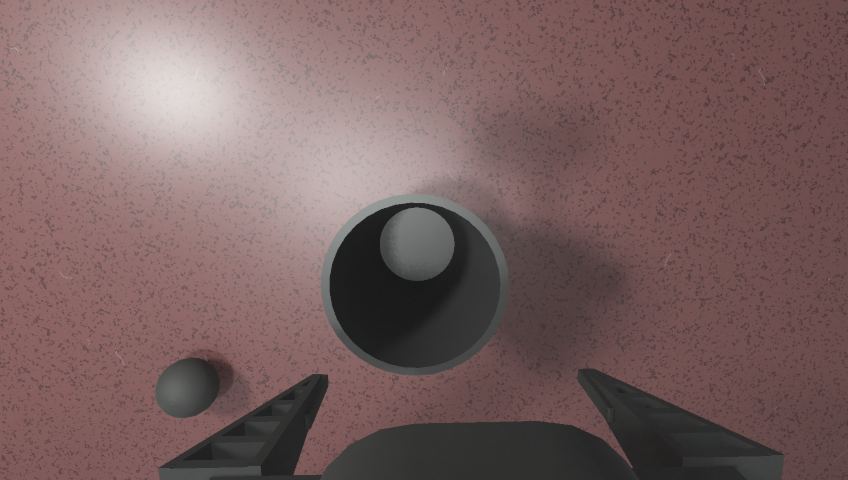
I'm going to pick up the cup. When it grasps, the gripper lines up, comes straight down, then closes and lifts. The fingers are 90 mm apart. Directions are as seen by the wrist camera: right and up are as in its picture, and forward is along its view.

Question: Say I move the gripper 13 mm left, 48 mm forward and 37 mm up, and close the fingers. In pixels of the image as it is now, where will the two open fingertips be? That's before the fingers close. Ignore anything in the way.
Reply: (322, 268) and (513, 264)

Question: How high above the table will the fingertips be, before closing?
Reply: 68 mm

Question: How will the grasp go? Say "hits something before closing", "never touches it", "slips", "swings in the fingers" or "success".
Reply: success

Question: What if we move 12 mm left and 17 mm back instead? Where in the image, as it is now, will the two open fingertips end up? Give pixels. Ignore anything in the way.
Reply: (278, 397) and (558, 391)

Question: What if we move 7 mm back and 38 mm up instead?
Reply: (324, 277) and (584, 271)
